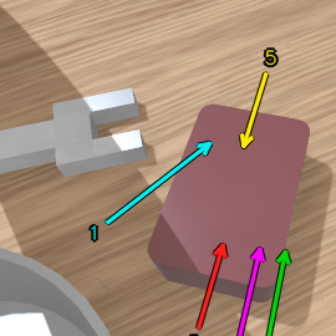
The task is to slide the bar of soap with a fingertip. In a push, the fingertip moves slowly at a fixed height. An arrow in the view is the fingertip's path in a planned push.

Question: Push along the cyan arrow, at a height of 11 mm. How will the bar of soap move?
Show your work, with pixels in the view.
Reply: The push goes from (107, 222) to (209, 143).
In the view, it goes mostly right.
The center of mass is at (236, 198).
The push's line passes above the center of mass.
Pushing right, above the center of mass, turns it clockwise.
Answer: It slides, and turns clockwise by about 15° (seen from above).
